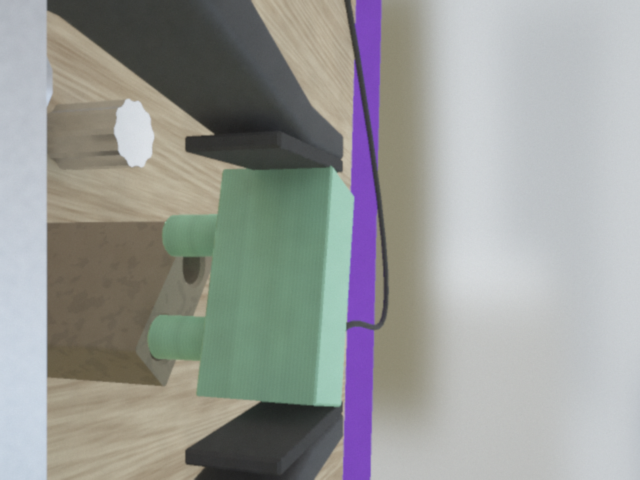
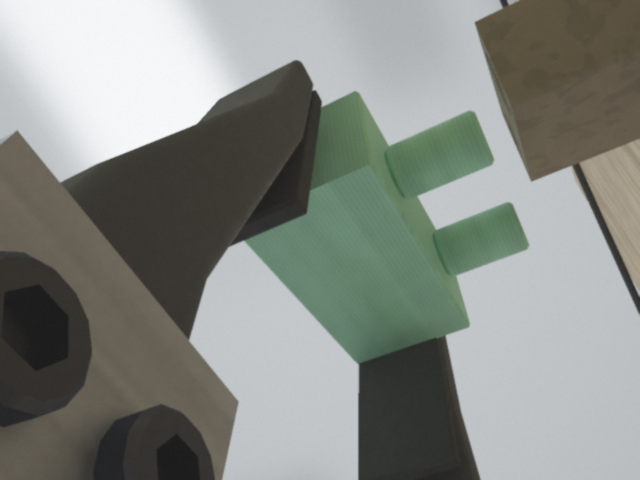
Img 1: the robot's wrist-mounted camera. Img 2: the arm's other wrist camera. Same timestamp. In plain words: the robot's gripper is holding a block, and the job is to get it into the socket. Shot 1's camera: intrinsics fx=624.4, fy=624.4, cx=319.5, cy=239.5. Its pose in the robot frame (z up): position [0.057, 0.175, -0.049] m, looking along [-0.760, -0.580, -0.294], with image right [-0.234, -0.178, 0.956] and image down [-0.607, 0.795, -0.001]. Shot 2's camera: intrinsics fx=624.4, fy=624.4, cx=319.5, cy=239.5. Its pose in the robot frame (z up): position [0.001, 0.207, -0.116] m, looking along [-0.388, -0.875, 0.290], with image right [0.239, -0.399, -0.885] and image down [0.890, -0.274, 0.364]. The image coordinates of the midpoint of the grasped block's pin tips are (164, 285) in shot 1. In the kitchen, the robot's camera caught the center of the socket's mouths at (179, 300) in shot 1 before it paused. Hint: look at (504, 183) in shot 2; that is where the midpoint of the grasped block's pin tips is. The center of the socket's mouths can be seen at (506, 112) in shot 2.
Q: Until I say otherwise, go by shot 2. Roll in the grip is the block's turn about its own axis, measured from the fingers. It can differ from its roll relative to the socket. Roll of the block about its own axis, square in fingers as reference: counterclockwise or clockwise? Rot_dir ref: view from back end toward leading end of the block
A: clockwise

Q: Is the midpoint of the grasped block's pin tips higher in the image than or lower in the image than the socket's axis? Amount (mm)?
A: lower, 10.4 mm

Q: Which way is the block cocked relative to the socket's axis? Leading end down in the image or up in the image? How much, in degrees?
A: 0°

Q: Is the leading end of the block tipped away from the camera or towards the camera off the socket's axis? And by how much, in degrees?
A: 0°

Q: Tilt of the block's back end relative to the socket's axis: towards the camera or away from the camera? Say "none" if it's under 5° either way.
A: none

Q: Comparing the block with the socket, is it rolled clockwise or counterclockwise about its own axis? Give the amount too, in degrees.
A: counterclockwise, 26°

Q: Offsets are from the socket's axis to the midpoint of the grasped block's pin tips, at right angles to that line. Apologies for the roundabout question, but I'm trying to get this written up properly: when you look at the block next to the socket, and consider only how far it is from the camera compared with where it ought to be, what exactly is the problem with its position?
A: It's too close to the camera

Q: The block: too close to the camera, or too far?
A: Too close

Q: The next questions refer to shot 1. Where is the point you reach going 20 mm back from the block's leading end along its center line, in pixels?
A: (256, 286)

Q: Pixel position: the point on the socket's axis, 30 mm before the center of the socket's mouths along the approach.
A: (305, 304)

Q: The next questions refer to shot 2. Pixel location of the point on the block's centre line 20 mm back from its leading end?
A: (385, 231)

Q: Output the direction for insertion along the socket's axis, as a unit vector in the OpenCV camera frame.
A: [0.89, -0.36, -0.29]

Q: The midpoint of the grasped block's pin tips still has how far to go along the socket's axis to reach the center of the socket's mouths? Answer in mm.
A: 4.7 mm

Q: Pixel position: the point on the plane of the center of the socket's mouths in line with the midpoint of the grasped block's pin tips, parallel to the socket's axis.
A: (534, 171)

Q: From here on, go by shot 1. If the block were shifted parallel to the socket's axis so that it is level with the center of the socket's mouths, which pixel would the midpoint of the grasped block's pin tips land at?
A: (144, 284)

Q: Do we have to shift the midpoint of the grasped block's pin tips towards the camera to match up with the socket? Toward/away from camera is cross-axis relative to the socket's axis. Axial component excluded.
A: no

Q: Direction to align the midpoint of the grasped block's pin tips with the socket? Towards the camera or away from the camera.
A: away
